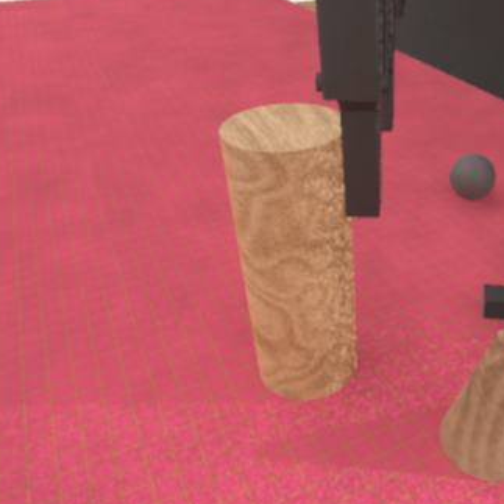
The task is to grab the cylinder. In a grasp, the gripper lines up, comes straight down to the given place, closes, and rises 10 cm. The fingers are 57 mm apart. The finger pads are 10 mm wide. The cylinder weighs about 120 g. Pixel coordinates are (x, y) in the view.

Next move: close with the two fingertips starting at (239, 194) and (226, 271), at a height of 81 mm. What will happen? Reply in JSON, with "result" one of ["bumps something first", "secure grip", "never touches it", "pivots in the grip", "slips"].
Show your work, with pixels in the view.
Way in: clear.
The fingers overlap it by 39 mm from their tips.
They meet a corner or a slope.
That's too steep for friction to hold.
Answer: {"result": "slips"}
